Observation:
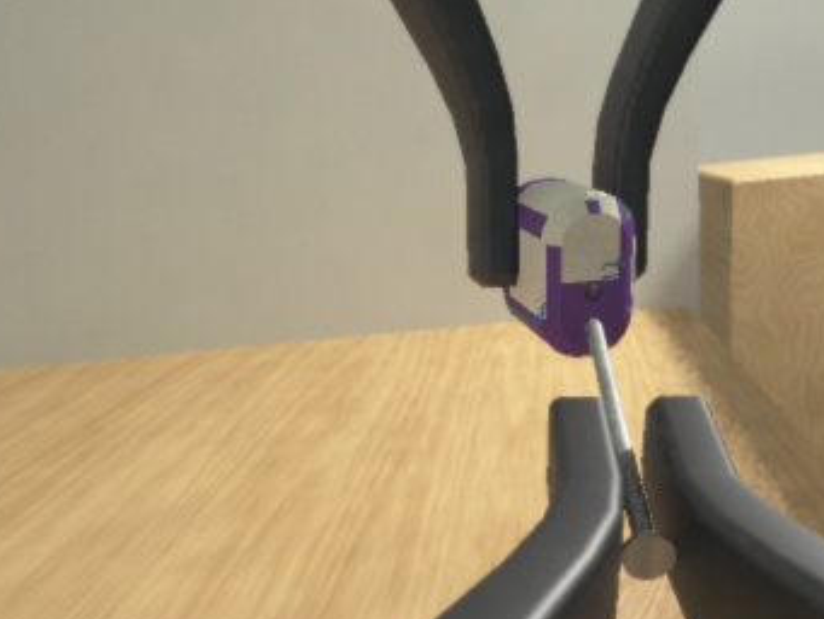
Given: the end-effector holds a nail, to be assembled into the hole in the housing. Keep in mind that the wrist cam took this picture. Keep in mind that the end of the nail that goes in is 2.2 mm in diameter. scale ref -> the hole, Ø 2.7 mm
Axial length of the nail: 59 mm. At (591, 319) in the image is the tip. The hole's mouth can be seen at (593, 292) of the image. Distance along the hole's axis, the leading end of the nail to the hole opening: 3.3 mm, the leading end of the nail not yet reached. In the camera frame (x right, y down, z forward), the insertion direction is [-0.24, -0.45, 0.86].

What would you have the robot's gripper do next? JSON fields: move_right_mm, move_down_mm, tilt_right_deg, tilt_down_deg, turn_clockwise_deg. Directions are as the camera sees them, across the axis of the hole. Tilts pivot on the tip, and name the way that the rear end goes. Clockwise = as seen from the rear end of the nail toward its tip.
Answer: {"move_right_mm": 1.3, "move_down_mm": -3.0, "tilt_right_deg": 15, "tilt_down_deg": -6, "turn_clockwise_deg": 0}

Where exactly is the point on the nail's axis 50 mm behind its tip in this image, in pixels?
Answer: (635, 504)

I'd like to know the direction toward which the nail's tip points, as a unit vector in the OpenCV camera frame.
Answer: [0.03, -0.56, 0.83]

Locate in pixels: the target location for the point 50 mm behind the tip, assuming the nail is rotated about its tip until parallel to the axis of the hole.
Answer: (778, 446)

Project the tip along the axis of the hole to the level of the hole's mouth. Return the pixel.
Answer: (583, 313)
